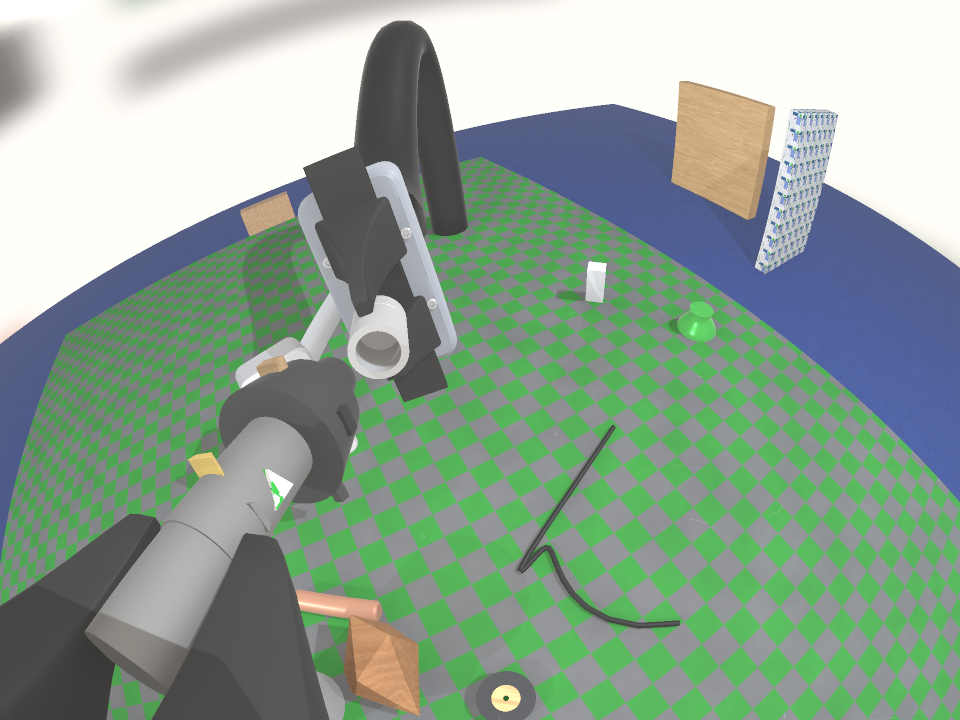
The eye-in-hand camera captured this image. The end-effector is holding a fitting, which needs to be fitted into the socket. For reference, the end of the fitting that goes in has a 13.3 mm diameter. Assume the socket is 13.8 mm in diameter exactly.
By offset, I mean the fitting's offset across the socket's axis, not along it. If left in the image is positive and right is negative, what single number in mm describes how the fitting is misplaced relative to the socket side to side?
+11.7 mm

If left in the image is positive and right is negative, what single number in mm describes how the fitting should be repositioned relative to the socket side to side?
-11.7 mm

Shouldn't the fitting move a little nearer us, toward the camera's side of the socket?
Yes

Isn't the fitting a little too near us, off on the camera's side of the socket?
No

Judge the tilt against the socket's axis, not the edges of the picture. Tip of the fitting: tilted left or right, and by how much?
Right by 16.5°

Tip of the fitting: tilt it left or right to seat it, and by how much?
Left by 16.5°

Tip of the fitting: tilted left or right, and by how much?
Right by 16.5°
